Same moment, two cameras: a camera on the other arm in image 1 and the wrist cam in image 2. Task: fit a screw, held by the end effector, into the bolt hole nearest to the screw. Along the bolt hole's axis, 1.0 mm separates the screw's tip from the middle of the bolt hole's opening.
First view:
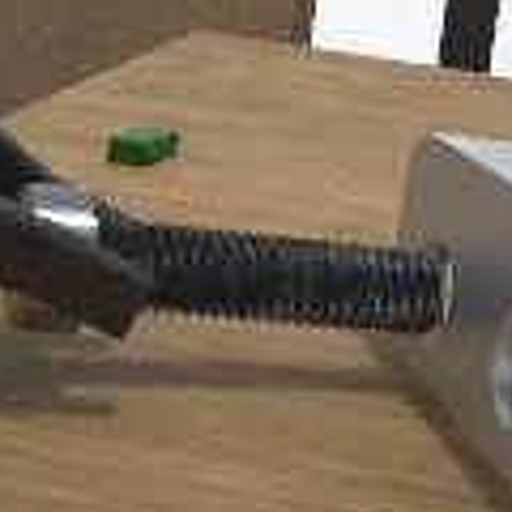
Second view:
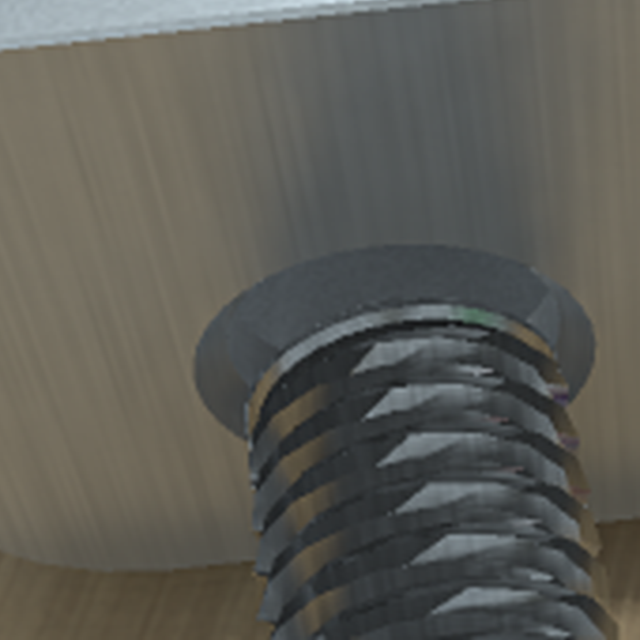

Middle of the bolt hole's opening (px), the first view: (432, 288)
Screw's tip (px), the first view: (428, 294)
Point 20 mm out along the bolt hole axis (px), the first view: (348, 281)
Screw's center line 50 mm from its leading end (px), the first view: (217, 273)
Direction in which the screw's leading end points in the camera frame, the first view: [0.95, 0.06, 0.31]
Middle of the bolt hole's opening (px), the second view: (396, 364)
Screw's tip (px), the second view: (403, 390)
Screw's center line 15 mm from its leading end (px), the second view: (435, 616)
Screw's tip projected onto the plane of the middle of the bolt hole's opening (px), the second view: (403, 376)
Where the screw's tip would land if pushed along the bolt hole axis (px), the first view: (432, 294)
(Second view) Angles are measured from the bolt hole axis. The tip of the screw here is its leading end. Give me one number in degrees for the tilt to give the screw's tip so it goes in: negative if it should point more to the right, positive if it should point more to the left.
-4°
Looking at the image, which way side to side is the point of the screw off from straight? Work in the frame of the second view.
Left
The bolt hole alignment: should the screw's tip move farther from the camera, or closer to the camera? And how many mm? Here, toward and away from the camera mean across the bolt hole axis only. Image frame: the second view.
Closer, 1 mm
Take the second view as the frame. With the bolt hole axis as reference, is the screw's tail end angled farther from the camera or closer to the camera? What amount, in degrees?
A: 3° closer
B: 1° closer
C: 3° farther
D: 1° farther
A
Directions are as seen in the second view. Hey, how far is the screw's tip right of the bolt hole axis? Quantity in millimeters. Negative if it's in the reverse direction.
0
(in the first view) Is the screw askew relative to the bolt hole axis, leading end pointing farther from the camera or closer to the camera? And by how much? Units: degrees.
Farther, 5°
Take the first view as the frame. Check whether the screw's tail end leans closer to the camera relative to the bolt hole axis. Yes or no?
Yes
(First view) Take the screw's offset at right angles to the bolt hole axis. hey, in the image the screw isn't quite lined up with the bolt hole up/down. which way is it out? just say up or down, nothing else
down
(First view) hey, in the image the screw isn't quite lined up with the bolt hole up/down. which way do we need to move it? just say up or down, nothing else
up
